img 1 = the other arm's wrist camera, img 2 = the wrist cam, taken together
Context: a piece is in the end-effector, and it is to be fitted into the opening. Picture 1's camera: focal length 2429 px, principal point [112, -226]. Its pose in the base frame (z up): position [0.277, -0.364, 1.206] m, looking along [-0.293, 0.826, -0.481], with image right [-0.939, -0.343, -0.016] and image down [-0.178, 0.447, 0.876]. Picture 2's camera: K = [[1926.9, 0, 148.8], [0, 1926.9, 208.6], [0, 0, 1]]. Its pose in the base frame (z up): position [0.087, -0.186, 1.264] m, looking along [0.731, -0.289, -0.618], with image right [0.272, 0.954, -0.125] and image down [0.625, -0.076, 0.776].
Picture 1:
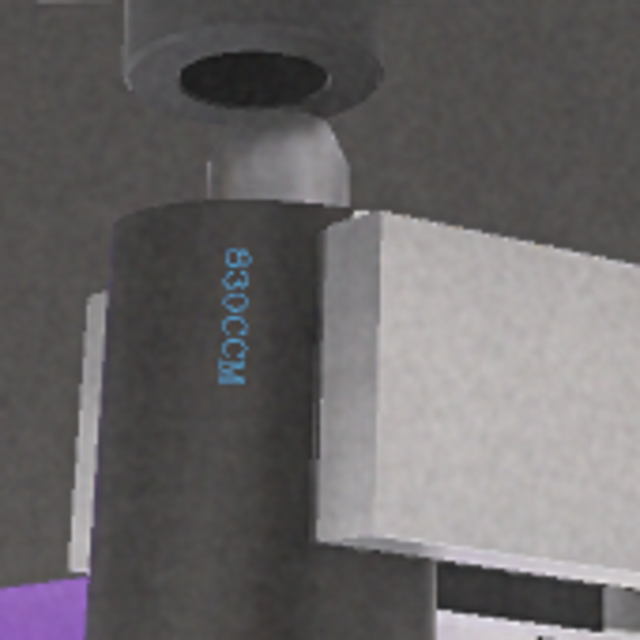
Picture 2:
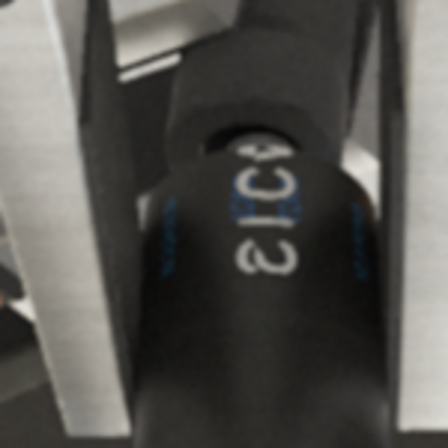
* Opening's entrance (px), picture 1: [253, 81]
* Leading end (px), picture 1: [279, 123]
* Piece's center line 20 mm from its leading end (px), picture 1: [267, 438]
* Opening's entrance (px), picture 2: [253, 158]
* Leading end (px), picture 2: [259, 156]
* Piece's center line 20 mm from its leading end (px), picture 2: [260, 334]
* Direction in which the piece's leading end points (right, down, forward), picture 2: [0.03, -0.78, 0.63]
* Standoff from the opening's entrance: 2.0 mm
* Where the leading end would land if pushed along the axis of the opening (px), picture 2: [261, 140]
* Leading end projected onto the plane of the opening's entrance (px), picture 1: [279, 94]

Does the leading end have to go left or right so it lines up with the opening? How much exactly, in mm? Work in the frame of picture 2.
0.6 mm left

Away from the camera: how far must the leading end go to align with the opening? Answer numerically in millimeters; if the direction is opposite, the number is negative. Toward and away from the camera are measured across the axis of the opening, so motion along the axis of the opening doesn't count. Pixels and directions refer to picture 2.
2.8

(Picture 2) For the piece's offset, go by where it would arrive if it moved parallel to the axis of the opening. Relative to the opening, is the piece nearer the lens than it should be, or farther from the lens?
Nearer

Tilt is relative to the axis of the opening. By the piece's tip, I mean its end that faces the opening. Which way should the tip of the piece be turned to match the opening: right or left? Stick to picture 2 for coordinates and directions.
Right

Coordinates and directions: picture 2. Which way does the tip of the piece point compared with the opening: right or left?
Left
